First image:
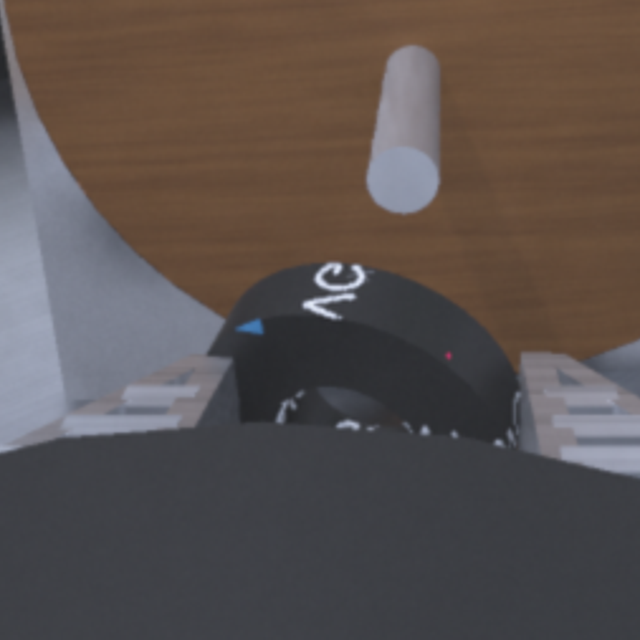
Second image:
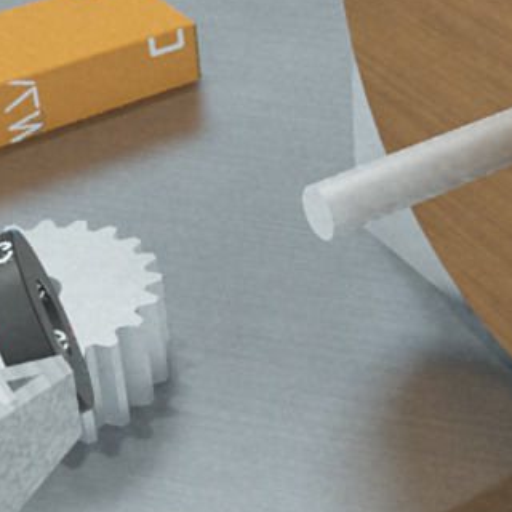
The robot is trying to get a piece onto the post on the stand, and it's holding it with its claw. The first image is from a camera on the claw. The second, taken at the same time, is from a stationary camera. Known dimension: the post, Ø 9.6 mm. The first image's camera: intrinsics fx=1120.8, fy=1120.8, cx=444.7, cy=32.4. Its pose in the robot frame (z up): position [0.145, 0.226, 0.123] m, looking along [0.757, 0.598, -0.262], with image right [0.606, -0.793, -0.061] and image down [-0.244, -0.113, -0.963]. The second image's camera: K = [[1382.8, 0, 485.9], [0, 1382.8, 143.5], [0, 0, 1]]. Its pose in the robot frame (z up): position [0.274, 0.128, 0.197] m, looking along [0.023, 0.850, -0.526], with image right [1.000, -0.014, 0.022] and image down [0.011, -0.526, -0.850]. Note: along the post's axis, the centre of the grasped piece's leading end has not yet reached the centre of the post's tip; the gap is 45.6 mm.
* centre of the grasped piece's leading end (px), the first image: [370, 379]
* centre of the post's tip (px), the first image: [402, 180]
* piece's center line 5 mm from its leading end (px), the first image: [354, 421]
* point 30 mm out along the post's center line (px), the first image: [392, 288]
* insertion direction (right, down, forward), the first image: [0.00, -0.26, 0.96]
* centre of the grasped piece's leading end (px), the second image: [54, 317]
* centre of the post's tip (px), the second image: [317, 213]
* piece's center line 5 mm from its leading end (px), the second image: [22, 331]
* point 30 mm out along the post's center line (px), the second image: [153, 278]
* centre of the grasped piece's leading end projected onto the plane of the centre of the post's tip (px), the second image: [313, 215]
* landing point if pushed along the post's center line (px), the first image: [392, 189]
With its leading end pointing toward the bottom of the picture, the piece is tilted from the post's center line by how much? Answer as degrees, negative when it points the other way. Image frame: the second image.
-2
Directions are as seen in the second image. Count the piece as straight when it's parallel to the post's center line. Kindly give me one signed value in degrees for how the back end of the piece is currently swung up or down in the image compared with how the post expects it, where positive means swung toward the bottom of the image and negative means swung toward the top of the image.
+2°
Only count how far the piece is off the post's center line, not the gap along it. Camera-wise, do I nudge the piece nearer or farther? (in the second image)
nearer
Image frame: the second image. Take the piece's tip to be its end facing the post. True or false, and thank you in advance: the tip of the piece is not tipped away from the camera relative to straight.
True
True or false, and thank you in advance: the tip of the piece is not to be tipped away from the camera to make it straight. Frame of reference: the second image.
False
